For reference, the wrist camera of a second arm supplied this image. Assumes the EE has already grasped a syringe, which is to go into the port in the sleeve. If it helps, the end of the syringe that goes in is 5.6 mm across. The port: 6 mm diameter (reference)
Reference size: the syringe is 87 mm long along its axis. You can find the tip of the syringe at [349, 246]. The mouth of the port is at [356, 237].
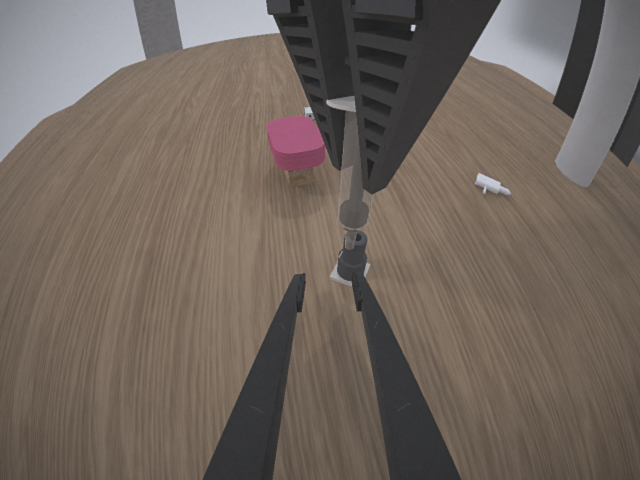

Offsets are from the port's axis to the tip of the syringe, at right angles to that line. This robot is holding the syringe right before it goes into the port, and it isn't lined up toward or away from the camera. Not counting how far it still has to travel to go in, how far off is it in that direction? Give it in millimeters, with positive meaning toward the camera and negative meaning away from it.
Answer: +7.5 mm
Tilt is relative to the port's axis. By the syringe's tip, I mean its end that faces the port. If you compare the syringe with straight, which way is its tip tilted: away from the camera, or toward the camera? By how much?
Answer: Away from the camera, 2 degrees
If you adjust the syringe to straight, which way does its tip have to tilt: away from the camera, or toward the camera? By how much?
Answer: Toward the camera, 2 degrees
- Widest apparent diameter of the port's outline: 12 px
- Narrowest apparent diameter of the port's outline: 8 px
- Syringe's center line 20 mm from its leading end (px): [353, 216]
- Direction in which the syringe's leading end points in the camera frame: [-0.02, 0.68, 0.73]
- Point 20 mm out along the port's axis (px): [360, 206]
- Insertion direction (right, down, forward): [-0.03, 0.71, 0.70]
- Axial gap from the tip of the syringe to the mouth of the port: 0.2 mm
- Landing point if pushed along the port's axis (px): [349, 246]
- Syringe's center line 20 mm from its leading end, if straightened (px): [353, 215]
